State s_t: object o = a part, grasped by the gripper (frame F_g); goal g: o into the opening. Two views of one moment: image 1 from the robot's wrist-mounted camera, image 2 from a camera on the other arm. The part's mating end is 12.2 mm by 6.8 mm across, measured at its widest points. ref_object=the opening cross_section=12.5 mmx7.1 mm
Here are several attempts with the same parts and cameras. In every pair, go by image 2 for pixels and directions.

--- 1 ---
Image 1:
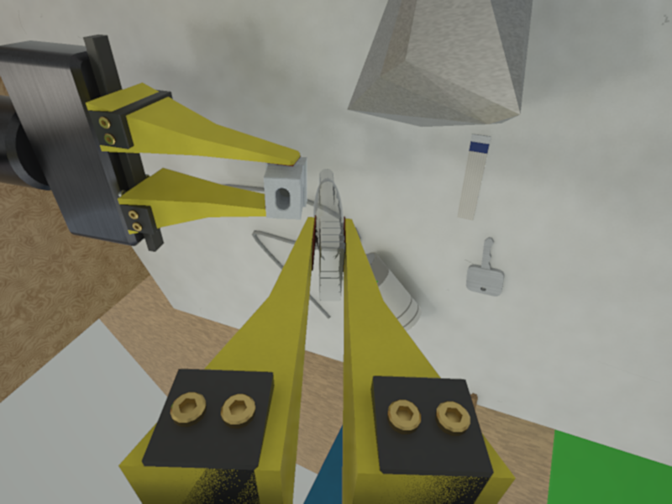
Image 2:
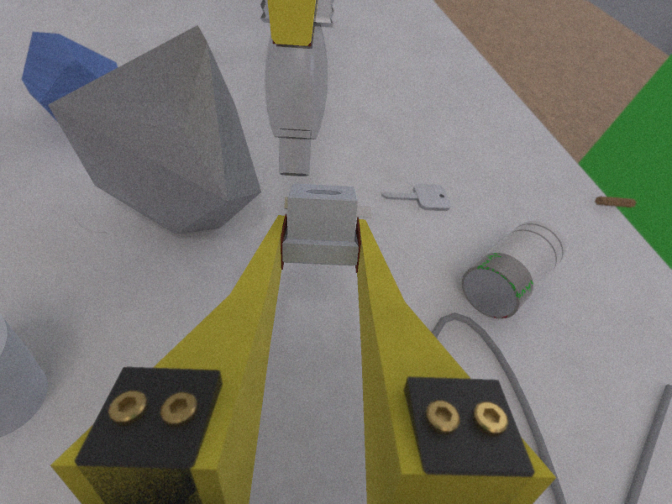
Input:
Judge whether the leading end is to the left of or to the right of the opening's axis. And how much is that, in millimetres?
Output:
Left, 11.0 mm

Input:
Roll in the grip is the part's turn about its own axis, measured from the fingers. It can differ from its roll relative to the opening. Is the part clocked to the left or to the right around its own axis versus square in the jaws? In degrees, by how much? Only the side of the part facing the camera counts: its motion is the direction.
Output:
0 deg
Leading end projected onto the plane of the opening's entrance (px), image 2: (294, 175)
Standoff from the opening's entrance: 0.3 mm

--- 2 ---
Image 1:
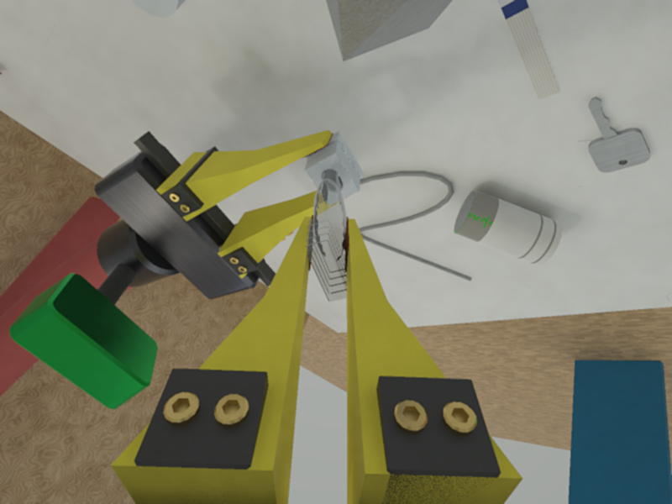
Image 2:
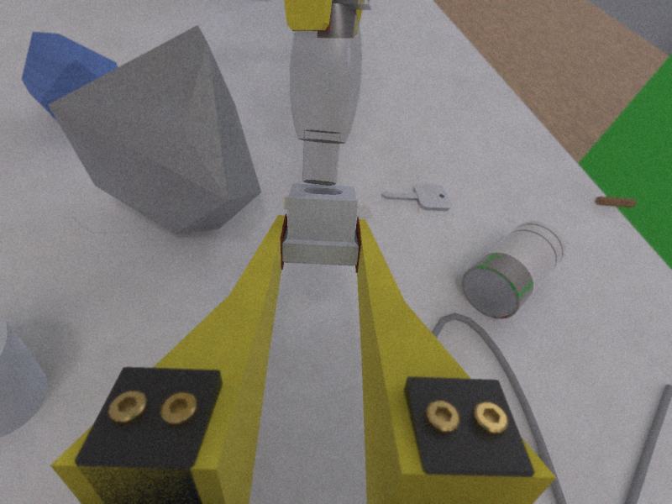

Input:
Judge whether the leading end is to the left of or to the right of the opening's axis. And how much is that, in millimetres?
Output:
Left, 1.5 mm

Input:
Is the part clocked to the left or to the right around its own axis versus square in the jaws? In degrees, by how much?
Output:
Right, 21 deg
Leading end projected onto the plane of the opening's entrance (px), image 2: (319, 190)
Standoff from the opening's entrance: 2.8 mm
